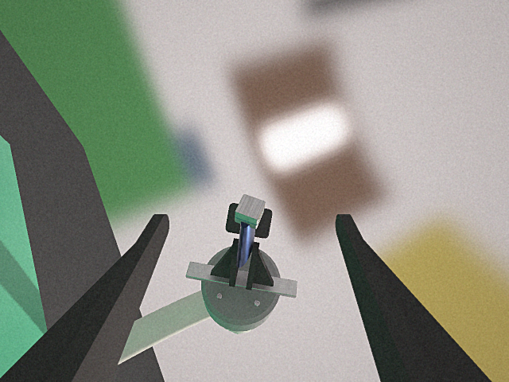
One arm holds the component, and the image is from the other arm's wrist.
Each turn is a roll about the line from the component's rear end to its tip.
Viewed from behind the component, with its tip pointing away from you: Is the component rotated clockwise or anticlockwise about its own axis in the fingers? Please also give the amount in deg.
anticlockwise, 11°

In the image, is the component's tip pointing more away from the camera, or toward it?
toward

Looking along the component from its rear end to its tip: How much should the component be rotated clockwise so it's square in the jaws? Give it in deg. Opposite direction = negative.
+11

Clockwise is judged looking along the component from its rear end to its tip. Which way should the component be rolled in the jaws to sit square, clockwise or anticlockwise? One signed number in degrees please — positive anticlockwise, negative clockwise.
-11
